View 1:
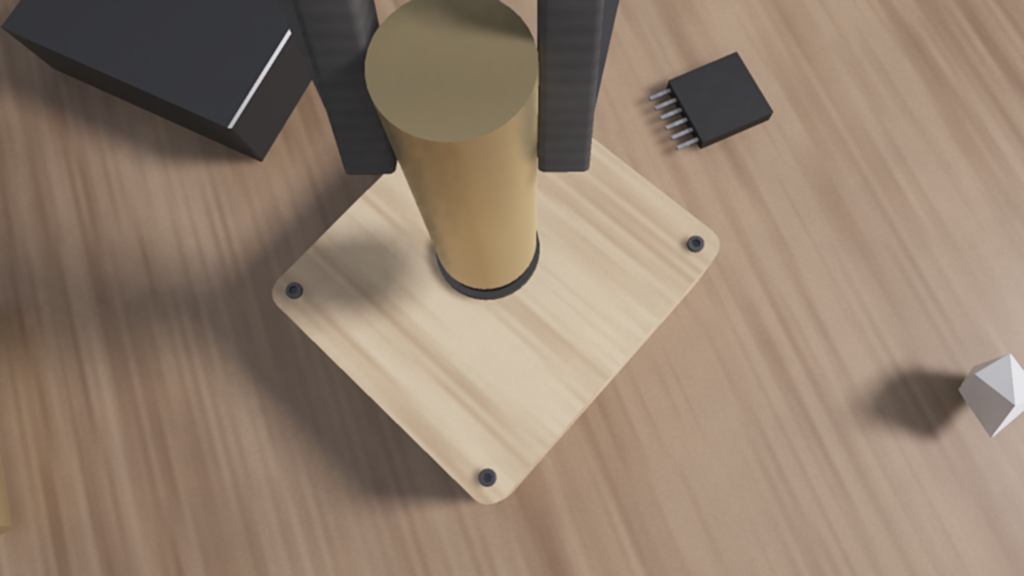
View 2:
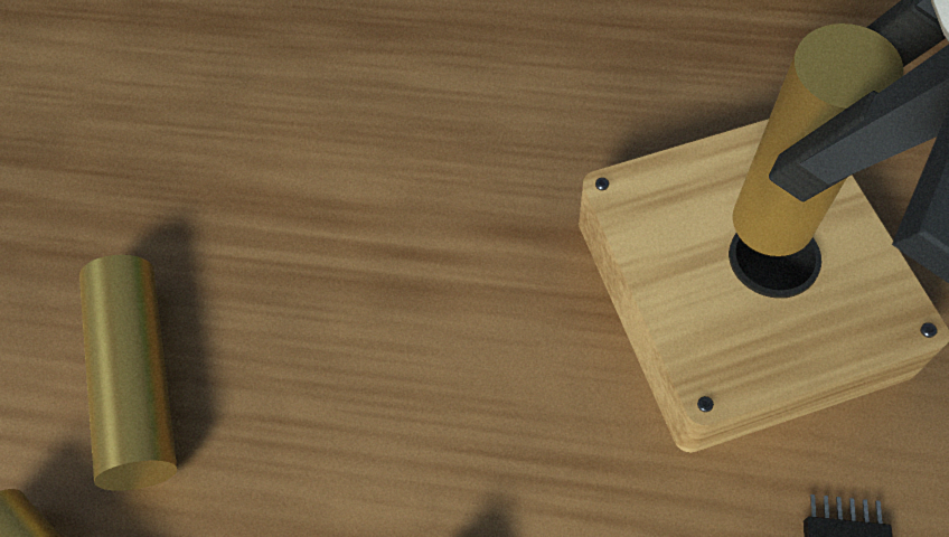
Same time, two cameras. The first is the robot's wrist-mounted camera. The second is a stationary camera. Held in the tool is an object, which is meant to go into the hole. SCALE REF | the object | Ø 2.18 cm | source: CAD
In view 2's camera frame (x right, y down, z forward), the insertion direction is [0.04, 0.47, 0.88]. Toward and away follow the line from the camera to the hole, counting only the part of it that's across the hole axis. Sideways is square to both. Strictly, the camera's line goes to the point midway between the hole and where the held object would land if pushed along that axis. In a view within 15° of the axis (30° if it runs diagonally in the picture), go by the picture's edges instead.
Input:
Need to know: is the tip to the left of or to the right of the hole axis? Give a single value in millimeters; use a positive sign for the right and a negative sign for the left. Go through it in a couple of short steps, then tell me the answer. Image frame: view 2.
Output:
Tip at [773, 219], hole at [775, 255]
Gap along the axis ≈ 18.6 mm
Pushed straight in, it lands at [758, 253]
Its miss has a component of 16.5 px to the left
Scale that way ≈ 3.62 px/mm
Offset = 16.5 / 3.62 = 4.6 mm
So: -4.6

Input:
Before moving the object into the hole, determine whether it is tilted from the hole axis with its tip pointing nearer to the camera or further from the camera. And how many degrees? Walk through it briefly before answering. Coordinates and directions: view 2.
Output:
Tip at [773, 219]
50 mm back along its center line: [826, 111]
If it were straight, that would be at [827, 103]
The difference has a component of 7.6 px nearer to the camera
At about 3.55 px/mm, that's 7.6 / 3.55 = 2.1 mm
Its tail end leans asin(2.1 / 50) = 2° that way, so its tip points further from the camera
So: Further, 2°
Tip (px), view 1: [486, 240]
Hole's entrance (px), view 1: [487, 247]
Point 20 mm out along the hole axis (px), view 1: [477, 218]
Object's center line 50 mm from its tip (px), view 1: [463, 127]
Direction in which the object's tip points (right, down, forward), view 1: [0.03, 0.27, 0.96]
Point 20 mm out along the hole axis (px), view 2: [793, 219]
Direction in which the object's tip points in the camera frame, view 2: [0.05, 0.43, 0.90]
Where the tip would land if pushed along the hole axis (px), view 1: [494, 265]

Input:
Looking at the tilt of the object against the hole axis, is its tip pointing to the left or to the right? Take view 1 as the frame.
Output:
Left

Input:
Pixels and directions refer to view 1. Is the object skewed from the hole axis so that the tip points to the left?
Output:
Yes
